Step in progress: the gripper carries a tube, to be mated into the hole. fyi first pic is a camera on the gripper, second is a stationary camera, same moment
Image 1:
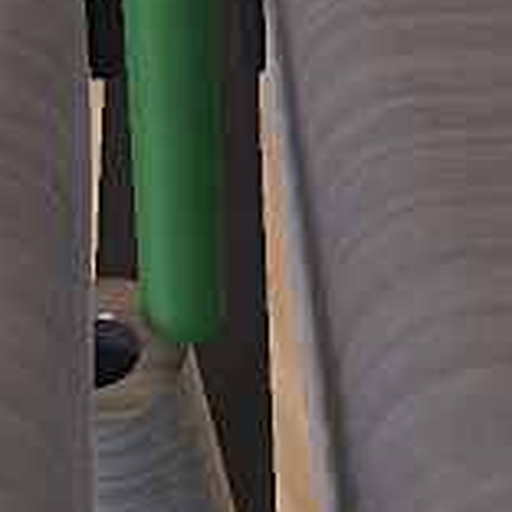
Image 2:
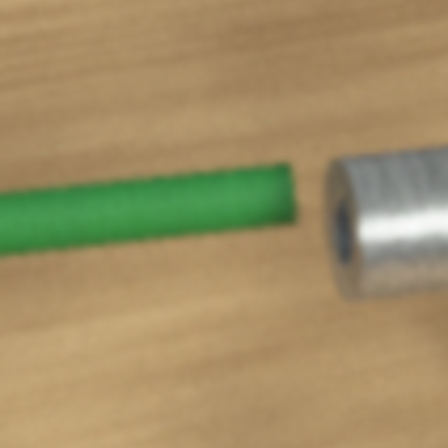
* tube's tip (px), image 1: (183, 313)
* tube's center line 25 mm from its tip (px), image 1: (172, 55)
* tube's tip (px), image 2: (293, 193)

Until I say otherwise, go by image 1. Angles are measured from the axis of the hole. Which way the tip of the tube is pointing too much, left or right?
It points too much to the left.

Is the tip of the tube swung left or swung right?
It's swung left.
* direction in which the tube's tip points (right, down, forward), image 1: [0.06, 0.87, 0.48]
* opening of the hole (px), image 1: (96, 350)

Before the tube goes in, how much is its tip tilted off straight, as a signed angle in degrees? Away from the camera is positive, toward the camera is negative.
-4°

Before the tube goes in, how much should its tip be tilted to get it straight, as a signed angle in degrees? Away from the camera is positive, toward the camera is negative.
+4°
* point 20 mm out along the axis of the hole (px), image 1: (43, 173)
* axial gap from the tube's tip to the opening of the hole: 3 mm
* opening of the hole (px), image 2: (342, 230)
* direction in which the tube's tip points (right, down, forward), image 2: [0.97, -0.10, 0.20]
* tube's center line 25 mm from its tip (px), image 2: (47, 219)
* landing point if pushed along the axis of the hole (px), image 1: (190, 339)

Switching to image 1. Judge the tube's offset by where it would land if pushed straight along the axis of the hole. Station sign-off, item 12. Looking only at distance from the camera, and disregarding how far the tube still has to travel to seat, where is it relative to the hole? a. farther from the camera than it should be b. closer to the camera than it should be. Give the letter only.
b

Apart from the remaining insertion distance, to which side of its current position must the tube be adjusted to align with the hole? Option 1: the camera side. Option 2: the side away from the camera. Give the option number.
2
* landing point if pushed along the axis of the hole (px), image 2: (322, 190)

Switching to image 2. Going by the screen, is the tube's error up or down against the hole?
The error is up on the screen.

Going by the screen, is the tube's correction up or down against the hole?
The correction is down on the screen.
